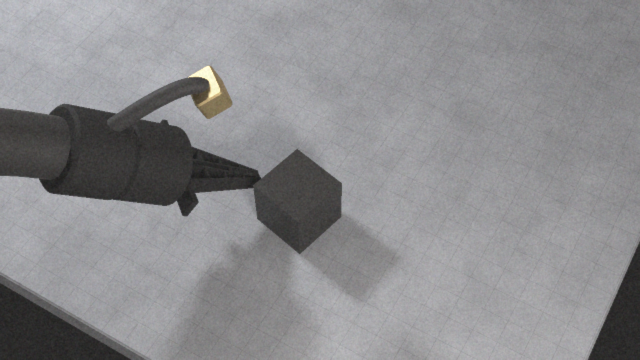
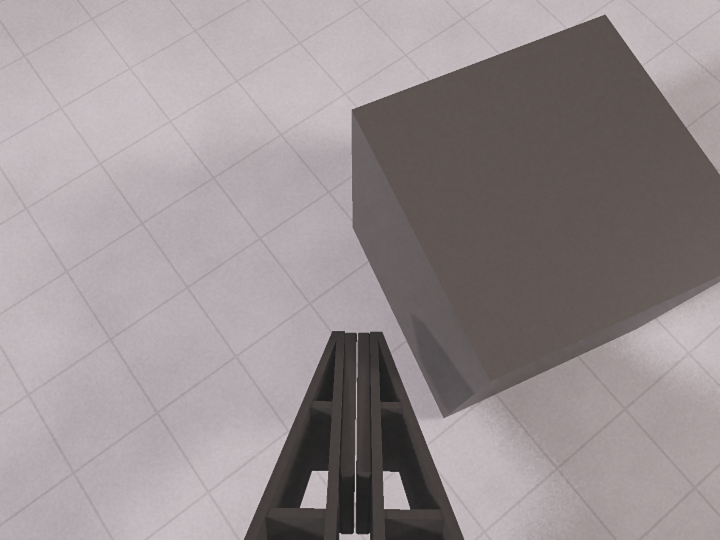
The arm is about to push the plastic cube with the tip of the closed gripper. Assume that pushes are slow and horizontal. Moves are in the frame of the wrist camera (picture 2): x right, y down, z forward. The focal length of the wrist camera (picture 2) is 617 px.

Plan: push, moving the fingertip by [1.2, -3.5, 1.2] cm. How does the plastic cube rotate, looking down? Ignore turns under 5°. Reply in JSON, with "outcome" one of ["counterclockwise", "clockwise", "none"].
{"outcome": "clockwise"}
